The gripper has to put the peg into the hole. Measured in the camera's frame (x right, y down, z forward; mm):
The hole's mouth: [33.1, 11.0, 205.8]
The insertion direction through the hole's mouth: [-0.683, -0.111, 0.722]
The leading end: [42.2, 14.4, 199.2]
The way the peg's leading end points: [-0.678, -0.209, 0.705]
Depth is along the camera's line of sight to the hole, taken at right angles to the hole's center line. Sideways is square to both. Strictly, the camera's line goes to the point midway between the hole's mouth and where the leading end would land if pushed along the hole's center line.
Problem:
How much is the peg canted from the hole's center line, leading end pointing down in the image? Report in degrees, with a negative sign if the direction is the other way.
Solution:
-6
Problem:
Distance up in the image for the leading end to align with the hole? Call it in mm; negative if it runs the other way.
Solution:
1.8
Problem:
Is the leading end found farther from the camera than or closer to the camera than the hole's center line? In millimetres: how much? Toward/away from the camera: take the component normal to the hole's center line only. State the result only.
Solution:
2.4 mm farther
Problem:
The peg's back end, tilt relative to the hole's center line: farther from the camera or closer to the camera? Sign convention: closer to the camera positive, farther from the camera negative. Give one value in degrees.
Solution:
-1
